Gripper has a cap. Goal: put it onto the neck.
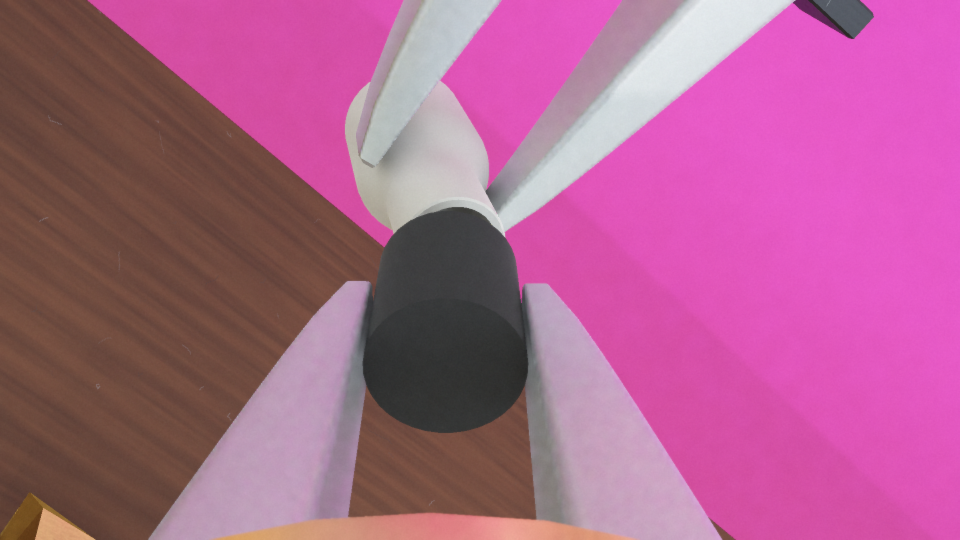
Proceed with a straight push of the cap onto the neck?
No. Swing the cap's back end 11° right and 4° away from the camera, pivoting on its leading end. Shift the cap 3 mm right. Then guide it straight on.

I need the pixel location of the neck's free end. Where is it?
(453, 246)

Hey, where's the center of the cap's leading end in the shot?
(448, 272)

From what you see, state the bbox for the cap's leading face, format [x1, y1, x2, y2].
[379, 210, 516, 329]

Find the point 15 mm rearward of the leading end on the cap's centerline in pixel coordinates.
(447, 319)

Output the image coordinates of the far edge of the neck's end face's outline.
(470, 288)

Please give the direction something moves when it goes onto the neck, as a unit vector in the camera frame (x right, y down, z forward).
[-0.22, -0.49, 0.84]

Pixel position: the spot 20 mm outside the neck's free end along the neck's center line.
(477, 305)

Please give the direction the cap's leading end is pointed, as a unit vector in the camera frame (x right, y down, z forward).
[-0.02, -0.49, 0.87]

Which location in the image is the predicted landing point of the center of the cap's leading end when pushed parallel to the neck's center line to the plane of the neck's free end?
(440, 250)
